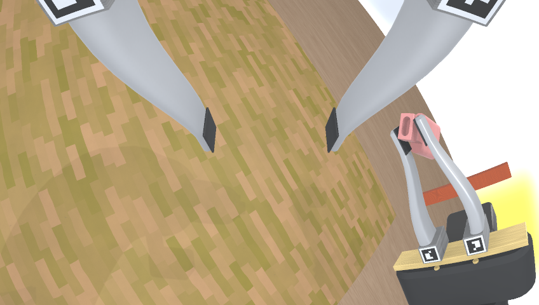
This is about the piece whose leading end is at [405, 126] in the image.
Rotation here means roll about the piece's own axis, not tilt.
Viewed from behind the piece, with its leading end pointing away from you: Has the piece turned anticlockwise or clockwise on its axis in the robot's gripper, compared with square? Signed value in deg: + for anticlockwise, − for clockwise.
28.2
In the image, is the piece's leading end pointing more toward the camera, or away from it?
Toward
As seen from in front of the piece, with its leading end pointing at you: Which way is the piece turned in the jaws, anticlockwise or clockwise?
Clockwise
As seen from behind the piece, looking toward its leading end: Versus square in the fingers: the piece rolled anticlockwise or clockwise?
Anticlockwise
